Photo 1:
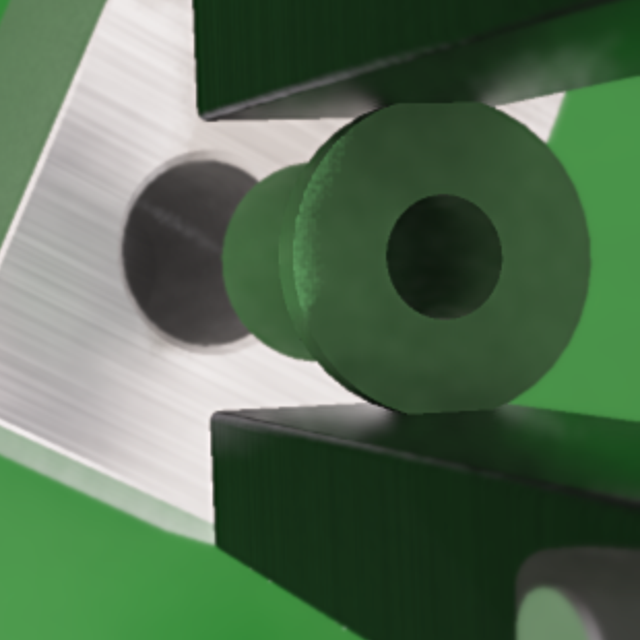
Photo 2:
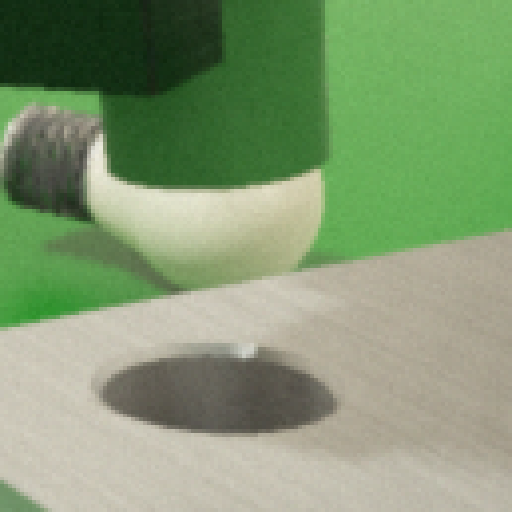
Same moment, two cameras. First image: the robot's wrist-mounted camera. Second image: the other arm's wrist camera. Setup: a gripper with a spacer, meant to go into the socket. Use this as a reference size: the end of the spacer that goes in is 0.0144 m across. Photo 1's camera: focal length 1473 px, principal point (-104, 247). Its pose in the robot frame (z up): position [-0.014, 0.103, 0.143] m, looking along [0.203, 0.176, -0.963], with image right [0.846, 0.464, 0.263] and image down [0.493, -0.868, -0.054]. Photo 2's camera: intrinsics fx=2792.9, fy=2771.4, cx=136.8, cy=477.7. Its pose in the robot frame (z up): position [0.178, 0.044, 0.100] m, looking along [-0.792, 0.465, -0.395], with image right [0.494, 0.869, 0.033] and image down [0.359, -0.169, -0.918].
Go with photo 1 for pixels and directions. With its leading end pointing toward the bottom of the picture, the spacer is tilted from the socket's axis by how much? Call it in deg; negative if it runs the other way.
-1

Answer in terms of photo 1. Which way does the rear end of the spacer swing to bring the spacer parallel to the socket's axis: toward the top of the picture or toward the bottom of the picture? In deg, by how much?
1° up

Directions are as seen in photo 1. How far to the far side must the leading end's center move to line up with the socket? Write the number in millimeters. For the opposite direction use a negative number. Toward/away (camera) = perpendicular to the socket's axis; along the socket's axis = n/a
0.2

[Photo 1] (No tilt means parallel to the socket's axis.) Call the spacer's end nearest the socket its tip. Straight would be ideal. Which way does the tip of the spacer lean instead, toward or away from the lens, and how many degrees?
Away from the lens, 6°

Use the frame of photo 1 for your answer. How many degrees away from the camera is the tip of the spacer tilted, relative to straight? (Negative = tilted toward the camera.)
6°

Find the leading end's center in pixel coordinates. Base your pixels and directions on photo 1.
(317, 261)

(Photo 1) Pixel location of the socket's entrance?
(212, 252)

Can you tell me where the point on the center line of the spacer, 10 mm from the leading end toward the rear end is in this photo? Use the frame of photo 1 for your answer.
(386, 259)

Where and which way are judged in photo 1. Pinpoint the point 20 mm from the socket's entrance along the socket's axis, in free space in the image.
(348, 237)

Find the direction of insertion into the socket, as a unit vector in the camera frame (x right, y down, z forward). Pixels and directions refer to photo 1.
[-0.26, 0.05, 0.96]

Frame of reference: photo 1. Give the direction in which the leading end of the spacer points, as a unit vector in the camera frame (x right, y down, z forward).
[-0.16, 0.03, 0.99]

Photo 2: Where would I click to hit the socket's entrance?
(219, 386)

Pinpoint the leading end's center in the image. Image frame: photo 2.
(218, 160)

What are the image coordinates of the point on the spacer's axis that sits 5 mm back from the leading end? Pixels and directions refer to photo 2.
(213, 83)

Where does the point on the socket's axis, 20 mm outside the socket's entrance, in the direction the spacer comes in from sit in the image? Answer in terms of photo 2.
(233, 93)

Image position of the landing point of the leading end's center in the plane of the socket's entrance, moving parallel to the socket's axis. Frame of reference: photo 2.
(207, 392)

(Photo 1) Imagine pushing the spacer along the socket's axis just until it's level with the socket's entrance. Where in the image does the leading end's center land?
(212, 270)
